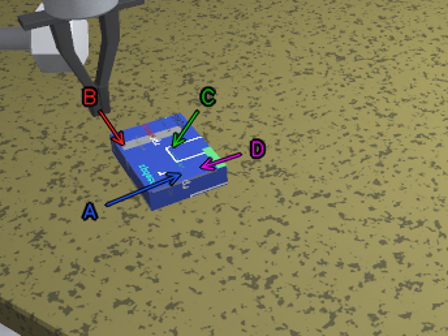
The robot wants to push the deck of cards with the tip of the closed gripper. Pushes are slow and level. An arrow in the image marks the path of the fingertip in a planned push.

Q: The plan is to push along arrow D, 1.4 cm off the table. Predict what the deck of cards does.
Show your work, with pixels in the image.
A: The push goes from (240, 154) to (202, 167).
In the image, it goes mostly left.
The center of mass is at (167, 158). Projected to the push's height, it's at (166, 154).
The push's line passes below the center of mass.
Pushing left, below the center of mass, turns it clockwise.
Answer: It slides, and turns clockwise by about 20° (seen from above).
